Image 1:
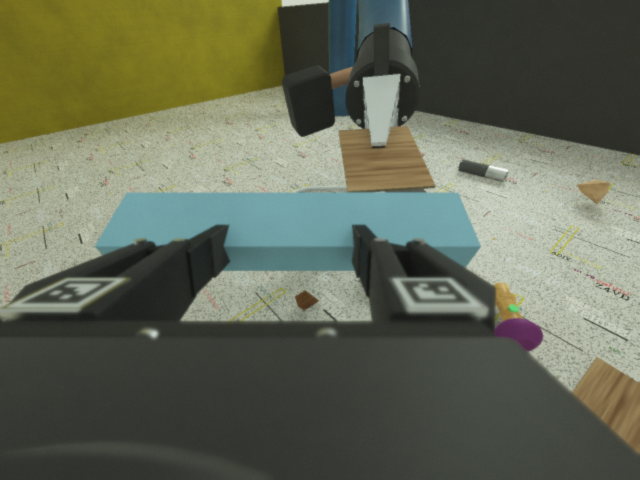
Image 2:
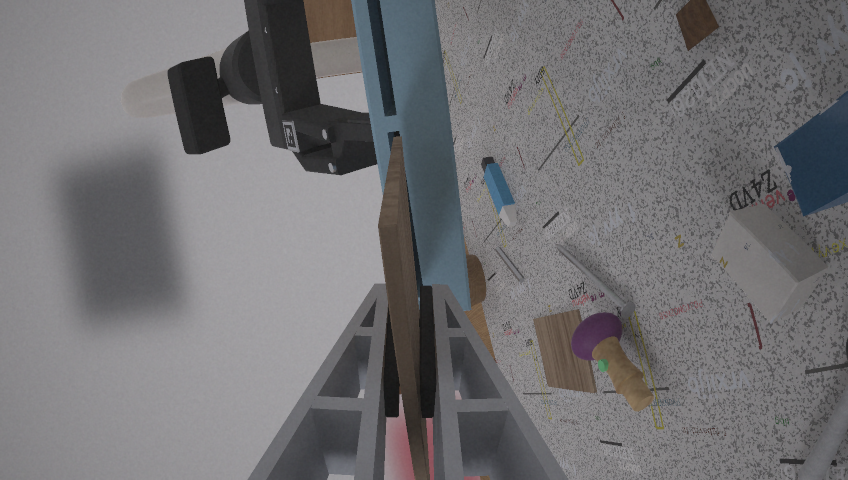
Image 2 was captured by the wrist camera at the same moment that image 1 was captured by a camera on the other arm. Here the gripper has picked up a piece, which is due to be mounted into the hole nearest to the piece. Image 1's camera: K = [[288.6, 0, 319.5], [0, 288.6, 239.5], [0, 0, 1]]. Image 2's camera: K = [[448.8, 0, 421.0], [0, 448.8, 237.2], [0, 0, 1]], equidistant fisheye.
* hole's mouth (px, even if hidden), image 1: (394, 198)
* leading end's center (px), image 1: (391, 189)
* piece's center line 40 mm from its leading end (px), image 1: (380, 153)
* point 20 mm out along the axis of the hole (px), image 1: (389, 177)
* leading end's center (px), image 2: (407, 229)
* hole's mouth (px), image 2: (407, 220)
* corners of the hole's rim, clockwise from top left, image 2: (387, 132), (399, 130), (424, 296), (414, 297)
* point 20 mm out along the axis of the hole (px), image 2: (404, 247)
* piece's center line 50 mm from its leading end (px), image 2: (408, 318)
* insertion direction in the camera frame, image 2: [0.01, -0.40, 0.92]
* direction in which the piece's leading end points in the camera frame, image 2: [-0.04, -0.36, 0.93]
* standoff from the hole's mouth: 8.4 mm
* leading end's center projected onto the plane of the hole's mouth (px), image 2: (408, 219)
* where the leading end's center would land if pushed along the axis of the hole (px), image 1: (393, 199)

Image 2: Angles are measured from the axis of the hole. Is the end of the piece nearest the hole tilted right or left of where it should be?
left

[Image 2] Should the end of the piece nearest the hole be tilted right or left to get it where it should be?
right

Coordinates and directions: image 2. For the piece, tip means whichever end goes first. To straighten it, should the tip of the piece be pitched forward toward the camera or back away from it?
The tip should be pitched forward toward the camera.

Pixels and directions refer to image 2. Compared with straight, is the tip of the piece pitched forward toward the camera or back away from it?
The tip is pitched back away from the camera.

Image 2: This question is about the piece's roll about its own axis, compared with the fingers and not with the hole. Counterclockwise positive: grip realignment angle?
-6°

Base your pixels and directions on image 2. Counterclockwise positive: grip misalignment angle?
+6°

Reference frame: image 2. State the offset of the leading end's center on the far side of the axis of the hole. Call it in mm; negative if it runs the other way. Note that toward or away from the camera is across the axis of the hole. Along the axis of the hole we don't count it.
-0.4

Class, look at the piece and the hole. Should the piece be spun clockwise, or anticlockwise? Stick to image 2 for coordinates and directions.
anticlockwise
